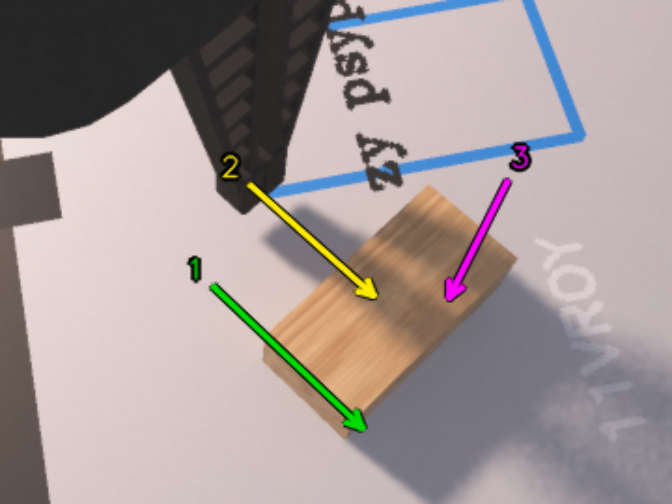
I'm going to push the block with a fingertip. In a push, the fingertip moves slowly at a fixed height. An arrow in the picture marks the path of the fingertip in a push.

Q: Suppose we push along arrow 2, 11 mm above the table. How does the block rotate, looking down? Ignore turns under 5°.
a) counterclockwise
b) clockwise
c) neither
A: c
